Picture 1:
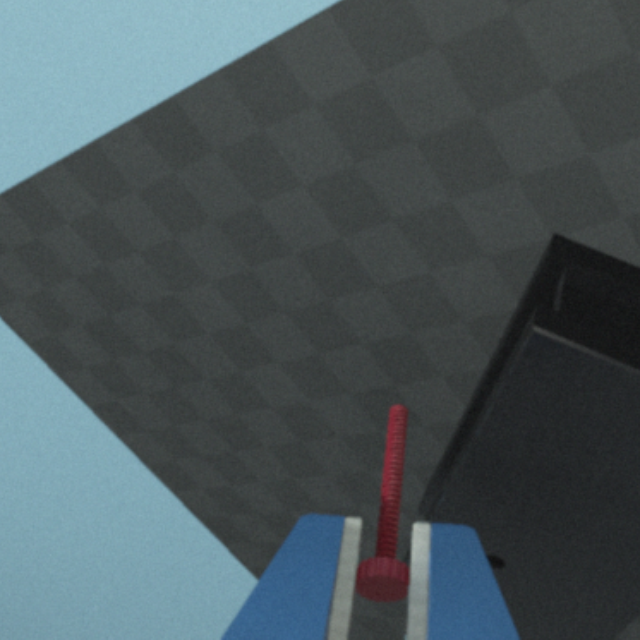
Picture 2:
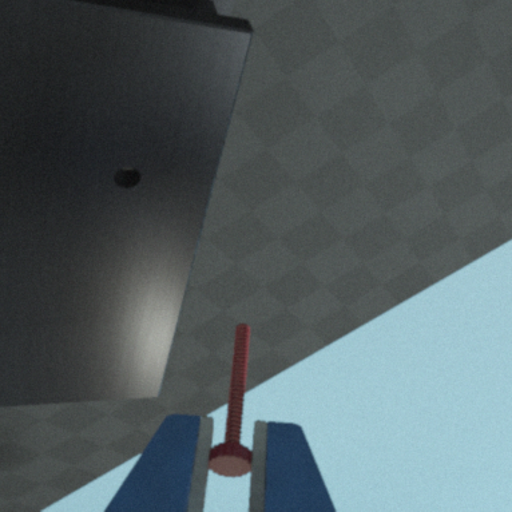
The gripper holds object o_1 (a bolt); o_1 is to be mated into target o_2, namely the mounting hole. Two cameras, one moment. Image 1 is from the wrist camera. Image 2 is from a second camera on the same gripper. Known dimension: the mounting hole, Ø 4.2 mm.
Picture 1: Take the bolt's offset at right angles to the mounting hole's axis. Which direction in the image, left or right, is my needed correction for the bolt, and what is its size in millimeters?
Right, 22.6 mm
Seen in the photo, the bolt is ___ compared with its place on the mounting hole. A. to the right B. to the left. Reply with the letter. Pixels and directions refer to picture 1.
B
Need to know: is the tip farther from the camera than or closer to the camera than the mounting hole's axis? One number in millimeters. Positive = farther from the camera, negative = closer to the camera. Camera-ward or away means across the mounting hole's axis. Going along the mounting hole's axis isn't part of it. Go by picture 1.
-37.5
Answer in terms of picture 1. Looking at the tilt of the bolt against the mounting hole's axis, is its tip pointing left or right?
Left
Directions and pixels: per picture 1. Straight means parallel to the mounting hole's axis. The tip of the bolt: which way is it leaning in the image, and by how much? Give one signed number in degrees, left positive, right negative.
14°
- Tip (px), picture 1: [399, 410]
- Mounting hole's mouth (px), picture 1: [494, 561]
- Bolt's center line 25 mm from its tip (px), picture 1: [382, 585]
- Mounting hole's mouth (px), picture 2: [127, 177]
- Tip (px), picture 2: [243, 327]
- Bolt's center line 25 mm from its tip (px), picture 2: [230, 464]
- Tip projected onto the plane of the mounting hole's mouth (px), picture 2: [241, 318]
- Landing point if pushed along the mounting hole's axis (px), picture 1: [403, 398]
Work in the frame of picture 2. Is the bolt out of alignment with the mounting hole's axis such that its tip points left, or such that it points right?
Right
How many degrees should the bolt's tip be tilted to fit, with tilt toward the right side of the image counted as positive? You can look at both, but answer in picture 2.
-15°
